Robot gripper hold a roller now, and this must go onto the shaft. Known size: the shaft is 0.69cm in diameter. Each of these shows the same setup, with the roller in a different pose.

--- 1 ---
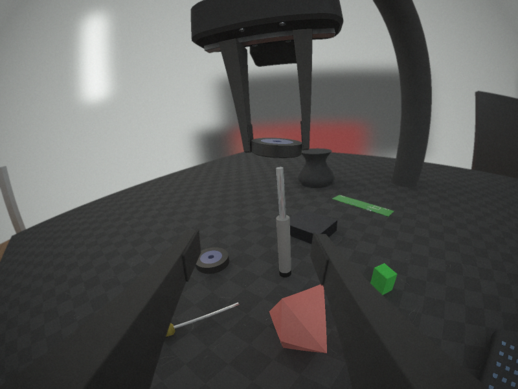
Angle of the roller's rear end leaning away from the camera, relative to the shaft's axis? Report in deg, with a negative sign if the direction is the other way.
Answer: -1.5
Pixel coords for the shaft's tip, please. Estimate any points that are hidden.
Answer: (279, 167)
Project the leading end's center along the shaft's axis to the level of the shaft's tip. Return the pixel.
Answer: (277, 168)

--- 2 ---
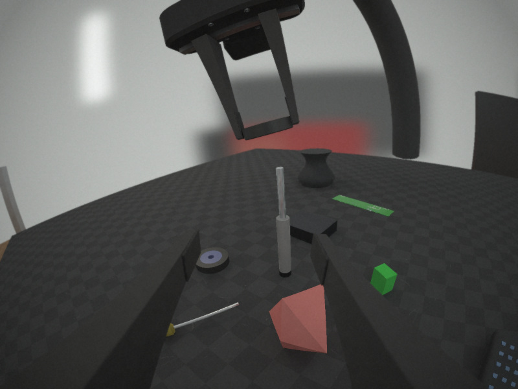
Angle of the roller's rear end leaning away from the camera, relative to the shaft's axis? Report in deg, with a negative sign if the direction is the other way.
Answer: +2.6
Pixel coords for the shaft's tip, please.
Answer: (279, 167)
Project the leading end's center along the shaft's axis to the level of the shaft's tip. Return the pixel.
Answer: (272, 168)

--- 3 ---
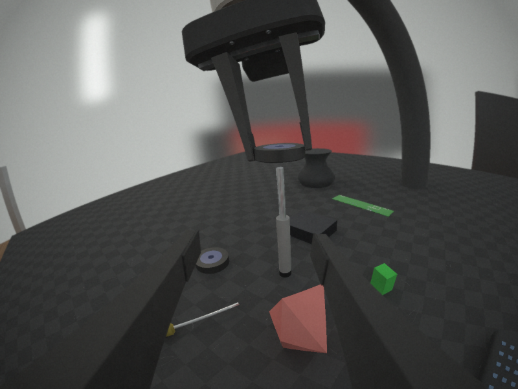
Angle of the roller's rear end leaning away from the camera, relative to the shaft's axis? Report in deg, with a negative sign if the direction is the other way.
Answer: +0.6
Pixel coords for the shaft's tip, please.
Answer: (279, 167)
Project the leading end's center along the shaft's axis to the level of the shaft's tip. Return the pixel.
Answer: (280, 168)

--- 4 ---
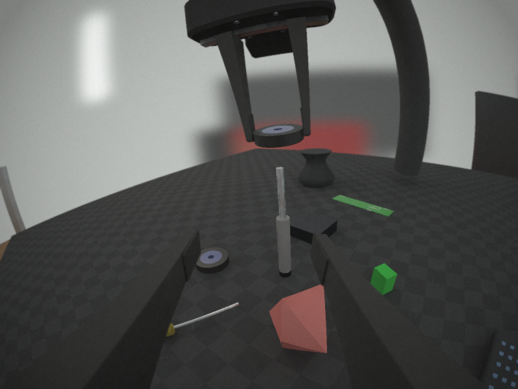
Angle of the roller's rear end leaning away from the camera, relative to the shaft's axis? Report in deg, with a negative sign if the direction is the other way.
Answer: -8.7
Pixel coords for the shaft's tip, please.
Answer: (279, 167)
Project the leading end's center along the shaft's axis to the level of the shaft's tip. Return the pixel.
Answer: (281, 167)

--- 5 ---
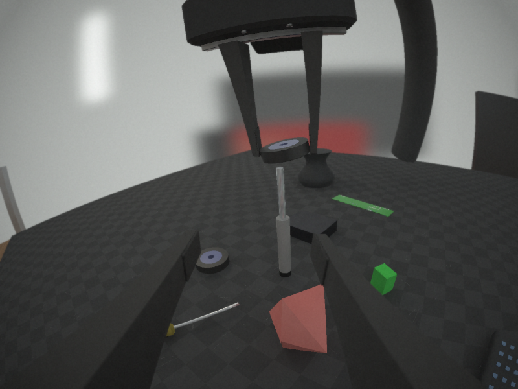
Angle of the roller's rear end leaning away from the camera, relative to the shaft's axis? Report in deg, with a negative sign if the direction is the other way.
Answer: -3.8
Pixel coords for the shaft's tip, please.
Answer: (279, 167)
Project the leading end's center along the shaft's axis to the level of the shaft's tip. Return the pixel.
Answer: (286, 167)

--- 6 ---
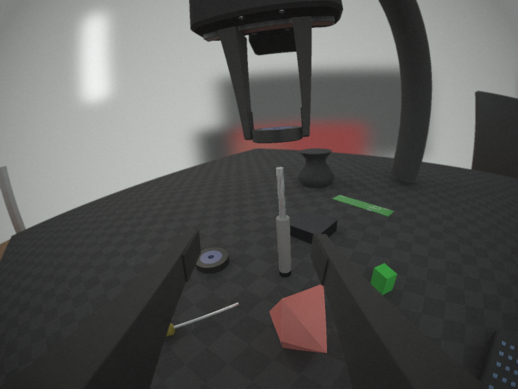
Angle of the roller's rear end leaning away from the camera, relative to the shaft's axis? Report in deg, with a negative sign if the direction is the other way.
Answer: 0.0
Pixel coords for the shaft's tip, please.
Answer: (279, 167)
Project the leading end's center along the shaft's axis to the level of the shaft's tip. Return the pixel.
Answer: (279, 167)

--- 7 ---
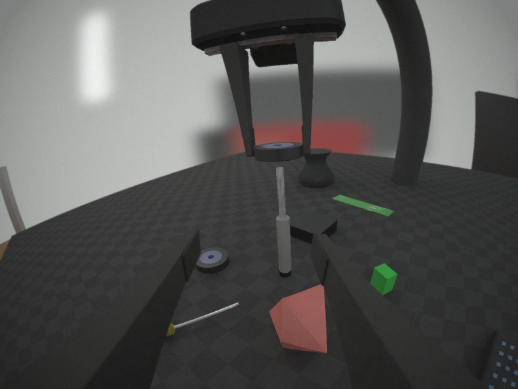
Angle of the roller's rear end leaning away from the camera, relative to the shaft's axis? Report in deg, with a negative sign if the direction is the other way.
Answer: 0.0
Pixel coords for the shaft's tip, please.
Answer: (279, 167)
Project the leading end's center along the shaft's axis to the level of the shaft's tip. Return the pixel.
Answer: (279, 167)

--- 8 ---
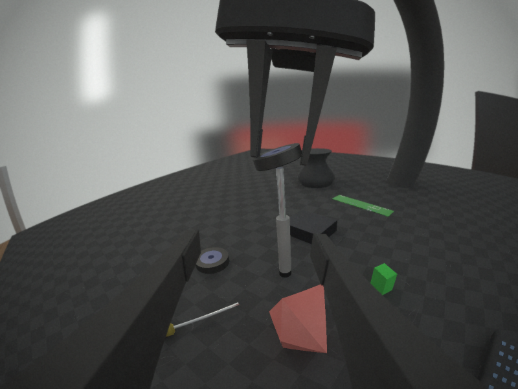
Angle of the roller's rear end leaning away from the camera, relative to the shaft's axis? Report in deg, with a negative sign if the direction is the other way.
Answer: +1.6
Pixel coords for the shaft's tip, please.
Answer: (279, 167)
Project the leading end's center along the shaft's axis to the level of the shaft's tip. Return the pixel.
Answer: (279, 168)
